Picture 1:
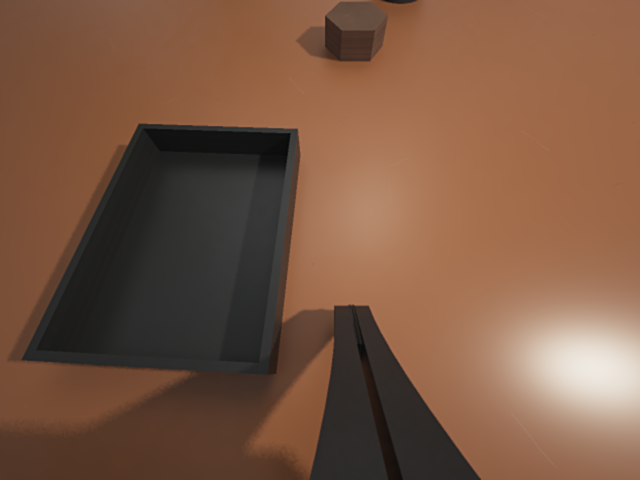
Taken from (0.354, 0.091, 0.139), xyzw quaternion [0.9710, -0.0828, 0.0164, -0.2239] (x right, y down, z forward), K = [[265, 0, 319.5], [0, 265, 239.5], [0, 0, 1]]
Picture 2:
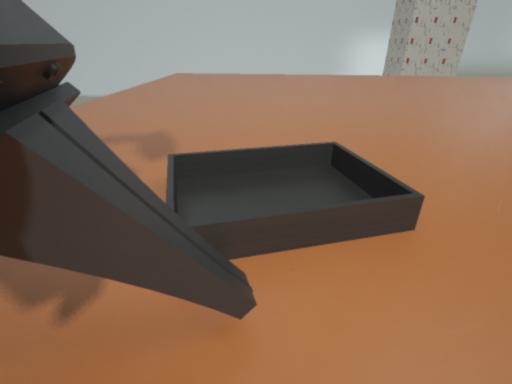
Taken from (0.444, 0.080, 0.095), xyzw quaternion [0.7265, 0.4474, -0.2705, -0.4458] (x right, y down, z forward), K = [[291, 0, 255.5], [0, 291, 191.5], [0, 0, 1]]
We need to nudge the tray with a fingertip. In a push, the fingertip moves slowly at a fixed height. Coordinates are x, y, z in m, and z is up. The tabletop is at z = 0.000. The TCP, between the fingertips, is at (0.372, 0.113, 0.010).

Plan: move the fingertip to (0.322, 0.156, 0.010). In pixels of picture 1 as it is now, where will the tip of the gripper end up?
(241, 245)

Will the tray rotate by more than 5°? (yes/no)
no

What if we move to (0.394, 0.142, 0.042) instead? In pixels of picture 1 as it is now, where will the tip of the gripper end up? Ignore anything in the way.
(393, 217)

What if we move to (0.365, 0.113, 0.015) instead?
(337, 312)
